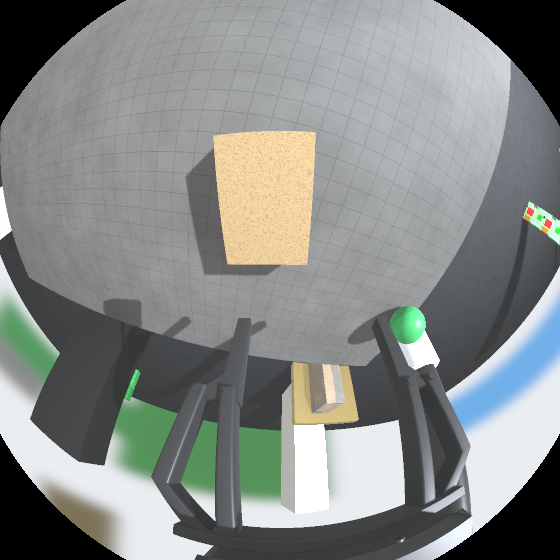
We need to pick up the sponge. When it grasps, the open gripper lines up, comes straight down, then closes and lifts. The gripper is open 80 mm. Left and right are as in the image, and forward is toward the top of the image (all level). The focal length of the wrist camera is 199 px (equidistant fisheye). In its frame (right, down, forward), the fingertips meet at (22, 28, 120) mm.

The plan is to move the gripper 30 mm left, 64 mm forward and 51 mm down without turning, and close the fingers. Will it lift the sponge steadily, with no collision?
Yes
